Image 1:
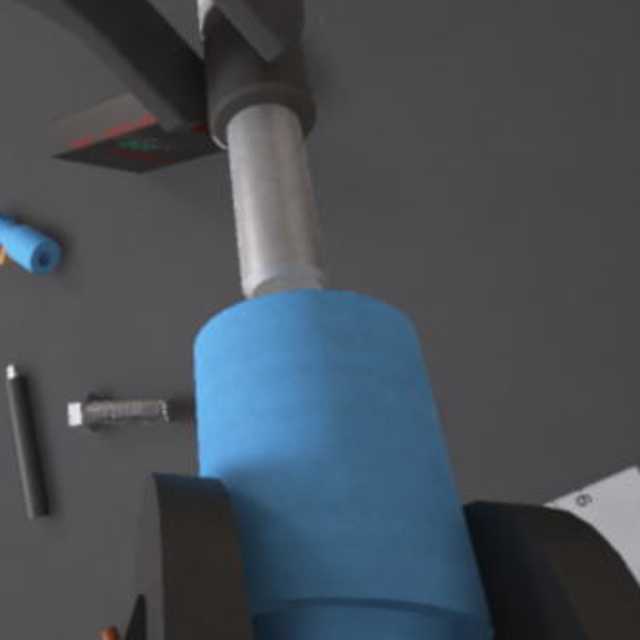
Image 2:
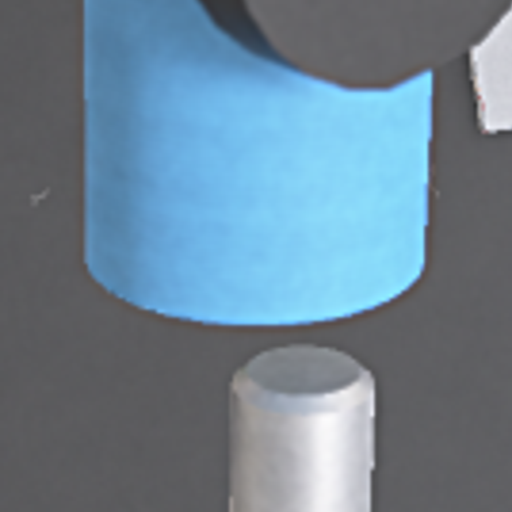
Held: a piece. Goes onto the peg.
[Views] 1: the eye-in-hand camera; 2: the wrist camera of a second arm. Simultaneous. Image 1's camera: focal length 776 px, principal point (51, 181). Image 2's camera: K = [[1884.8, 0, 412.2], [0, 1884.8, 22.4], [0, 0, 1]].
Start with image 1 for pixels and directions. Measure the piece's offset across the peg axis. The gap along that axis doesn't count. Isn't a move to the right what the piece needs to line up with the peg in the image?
No

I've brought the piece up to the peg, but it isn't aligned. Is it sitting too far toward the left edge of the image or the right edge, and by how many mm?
The right edge, 0.7 mm

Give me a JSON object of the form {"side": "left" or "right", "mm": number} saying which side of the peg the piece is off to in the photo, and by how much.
{"side": "right", "mm": 0.7}

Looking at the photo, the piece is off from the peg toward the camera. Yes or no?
Yes
